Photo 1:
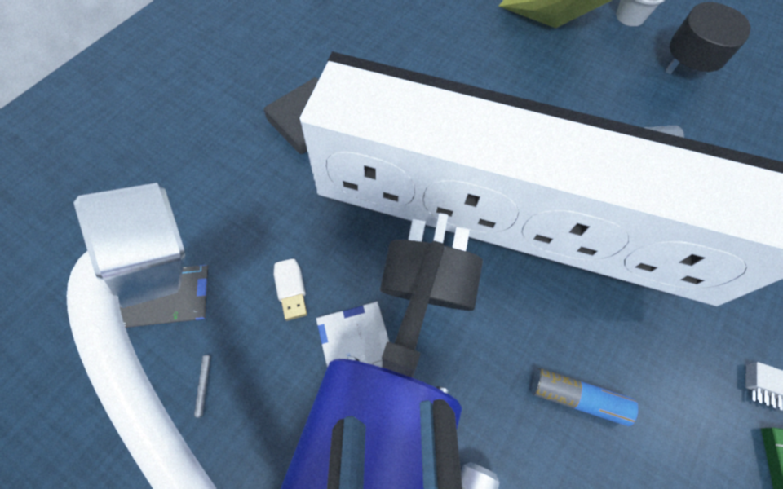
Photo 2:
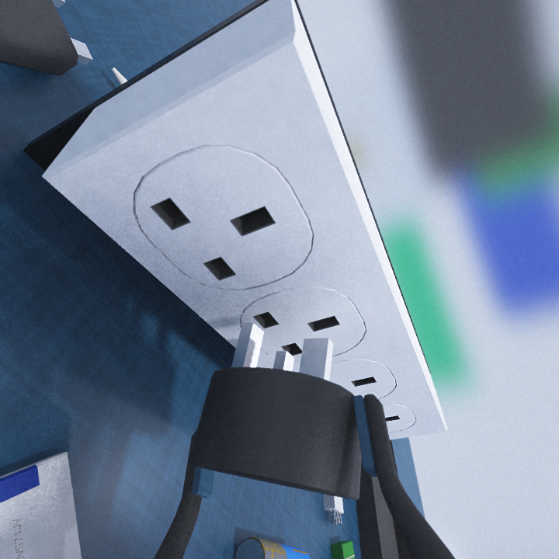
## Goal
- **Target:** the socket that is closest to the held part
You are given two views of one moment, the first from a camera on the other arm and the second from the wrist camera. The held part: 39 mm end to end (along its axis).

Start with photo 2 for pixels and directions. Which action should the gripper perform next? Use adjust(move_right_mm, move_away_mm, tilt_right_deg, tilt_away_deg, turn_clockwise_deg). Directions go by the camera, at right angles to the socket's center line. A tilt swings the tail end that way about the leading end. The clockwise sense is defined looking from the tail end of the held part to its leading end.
adjust(2.6, 10.9, 12, -10, 1)
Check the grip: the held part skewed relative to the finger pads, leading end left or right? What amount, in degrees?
Right, 15°
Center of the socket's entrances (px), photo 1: [469, 208]
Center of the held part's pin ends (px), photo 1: [442, 219]
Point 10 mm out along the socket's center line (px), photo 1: [464, 225]
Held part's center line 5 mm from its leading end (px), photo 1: [440, 229]
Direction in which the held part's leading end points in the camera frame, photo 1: [0.20, -0.96, 0.18]
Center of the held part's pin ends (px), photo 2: [296, 340]
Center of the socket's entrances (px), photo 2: [304, 329]
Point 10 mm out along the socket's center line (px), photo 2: [305, 354]
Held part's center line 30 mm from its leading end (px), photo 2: [279, 443]
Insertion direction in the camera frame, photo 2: [-0.01, -0.75, 0.66]
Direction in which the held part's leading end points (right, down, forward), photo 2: [0.18, -0.85, 0.50]
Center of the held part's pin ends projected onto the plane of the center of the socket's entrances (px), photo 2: [295, 311]
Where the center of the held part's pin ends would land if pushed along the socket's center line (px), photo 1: [447, 200]
